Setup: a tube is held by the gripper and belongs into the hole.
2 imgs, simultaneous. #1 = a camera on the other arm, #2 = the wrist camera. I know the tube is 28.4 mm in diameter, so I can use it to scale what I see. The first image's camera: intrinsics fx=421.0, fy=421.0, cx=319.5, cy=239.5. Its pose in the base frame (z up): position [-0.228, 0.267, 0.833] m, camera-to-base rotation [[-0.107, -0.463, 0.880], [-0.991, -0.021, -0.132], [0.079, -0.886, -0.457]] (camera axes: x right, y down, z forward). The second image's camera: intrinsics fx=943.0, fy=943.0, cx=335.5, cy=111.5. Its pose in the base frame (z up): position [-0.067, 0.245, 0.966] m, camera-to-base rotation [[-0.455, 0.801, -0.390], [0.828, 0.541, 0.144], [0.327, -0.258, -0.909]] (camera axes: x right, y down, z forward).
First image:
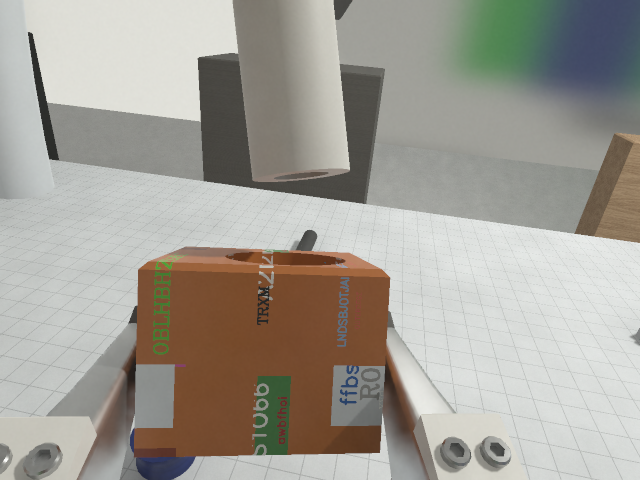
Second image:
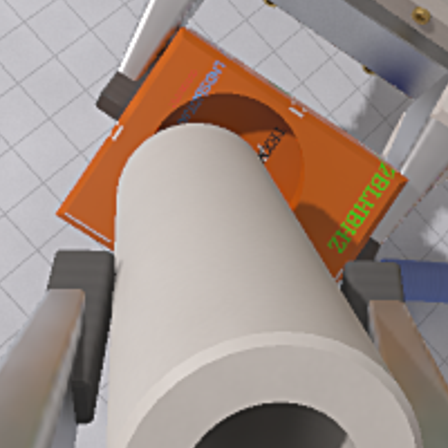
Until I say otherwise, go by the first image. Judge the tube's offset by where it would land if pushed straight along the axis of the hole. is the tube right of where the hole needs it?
yes
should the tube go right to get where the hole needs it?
no
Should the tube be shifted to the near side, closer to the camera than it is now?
Yes
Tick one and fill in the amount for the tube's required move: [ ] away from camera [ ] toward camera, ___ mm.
Toward camera, 4.0 mm
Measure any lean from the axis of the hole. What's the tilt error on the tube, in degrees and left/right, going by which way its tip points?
8.7° right
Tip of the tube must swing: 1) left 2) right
1
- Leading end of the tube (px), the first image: (301, 175)
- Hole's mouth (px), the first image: (286, 257)
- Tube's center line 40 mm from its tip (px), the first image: (286, 35)
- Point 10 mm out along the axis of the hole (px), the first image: (287, 222)
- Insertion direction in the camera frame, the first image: [-0.05, 1.00, 0.06]
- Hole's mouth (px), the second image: (224, 173)
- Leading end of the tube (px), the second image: (194, 197)
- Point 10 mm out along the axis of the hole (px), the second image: (223, 180)
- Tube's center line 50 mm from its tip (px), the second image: (219, 293)
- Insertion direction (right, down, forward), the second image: [-0.10, -0.08, 0.99]
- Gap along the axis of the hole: 23.8 mm
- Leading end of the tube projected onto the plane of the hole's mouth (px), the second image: (200, 178)
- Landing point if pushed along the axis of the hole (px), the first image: (297, 256)
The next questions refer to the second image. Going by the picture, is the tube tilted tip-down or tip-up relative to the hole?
tip-up
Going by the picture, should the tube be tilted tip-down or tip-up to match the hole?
tip-down
